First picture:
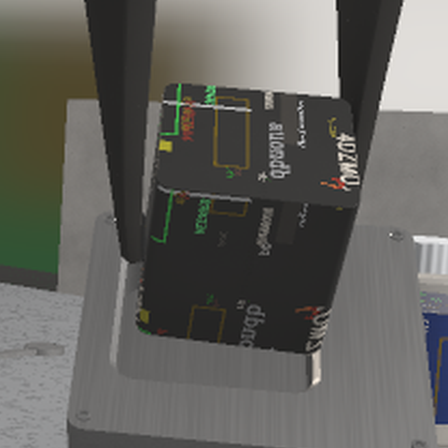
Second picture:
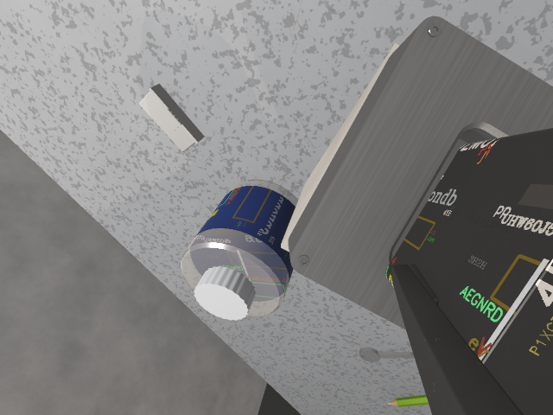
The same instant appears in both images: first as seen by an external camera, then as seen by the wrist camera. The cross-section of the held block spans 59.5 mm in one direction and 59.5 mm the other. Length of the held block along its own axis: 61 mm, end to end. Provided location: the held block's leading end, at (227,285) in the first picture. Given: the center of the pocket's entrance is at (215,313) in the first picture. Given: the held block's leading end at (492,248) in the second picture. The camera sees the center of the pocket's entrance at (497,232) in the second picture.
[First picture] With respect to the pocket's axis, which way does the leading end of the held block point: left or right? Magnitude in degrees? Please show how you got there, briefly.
Leading end at (227,285)
50 mm back along its center line: (250,169)
If it were straight, that would be at (238,172)
The difference has a component of 12.6 px right
At about 3.26 px/mm, that's 12.6 / 3.26 = 3.9 mm
Its back end leans asin(3.9 / 50) = 4° that way, so its leading end points left
So: left, 4 degrees

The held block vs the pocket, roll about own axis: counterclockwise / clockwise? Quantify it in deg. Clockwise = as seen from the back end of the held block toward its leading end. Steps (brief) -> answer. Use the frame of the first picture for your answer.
Across its leading end, its midline runs from (139,275) to (317,296)
Matched to the pocket, that would run from (139,275) to (317,297)
So it's rolled about 0°
So: 0 degrees

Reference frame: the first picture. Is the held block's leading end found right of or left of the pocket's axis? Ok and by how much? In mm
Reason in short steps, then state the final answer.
Leading end at (227,285), pocket at (215,313)
Gap along the axis ≈ 6.8 mm
Pushed straight in, it lands at (226,300)
Its miss has a component of 9.6 px right
Scale that way ≈ 3.0 px/mm
Offset = 9.6 / 3.0 = 3.2 mm
So: right, 3.2 mm

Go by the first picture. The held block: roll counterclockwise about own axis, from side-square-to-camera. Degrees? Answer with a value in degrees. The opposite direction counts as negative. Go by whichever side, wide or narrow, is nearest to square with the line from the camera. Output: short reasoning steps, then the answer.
Across its leading end, its midline runs from (139,275) to (317,296)
Square to the camera, that would run from (140,269) to (317,303)
So it's rolled about 7° counterclockwise
So: 7

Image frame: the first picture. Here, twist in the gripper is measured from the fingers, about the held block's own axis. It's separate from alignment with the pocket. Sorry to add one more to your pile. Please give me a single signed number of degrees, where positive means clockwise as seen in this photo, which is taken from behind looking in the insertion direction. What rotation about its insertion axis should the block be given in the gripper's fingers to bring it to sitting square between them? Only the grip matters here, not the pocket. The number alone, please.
-32

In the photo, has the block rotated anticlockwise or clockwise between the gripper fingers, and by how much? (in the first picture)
It has rotated 32° clockwise between the fingers.

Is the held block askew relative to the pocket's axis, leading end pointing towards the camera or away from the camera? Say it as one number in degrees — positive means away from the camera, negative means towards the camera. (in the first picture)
-3

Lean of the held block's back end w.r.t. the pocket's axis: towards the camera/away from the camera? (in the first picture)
away

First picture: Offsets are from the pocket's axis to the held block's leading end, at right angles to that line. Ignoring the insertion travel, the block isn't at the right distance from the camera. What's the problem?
It's too far from the camera.

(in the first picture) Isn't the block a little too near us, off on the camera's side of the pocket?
No
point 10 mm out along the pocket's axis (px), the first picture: (217,292)
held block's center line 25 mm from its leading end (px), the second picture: (545,269)
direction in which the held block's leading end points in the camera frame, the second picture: [0.07, -0.10, 0.99]
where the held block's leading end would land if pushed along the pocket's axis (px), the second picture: (480,244)
